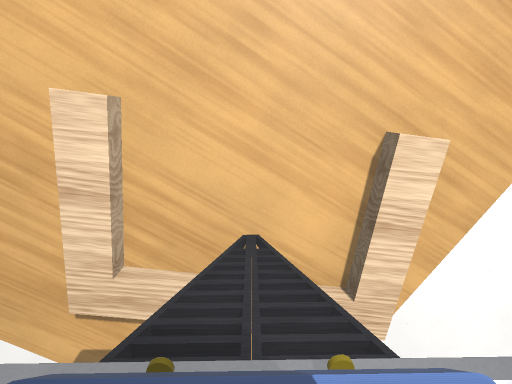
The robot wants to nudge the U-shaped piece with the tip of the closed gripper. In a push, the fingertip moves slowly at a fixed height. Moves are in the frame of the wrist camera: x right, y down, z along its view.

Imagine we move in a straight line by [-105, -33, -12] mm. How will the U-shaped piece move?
It slides along with almost no turn.

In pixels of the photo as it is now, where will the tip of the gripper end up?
[25, 172]

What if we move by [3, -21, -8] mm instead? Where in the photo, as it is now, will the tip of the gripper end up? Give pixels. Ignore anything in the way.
[256, 198]

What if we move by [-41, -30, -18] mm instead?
[157, 177]

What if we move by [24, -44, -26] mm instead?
[307, 141]

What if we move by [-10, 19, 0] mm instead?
[231, 274]
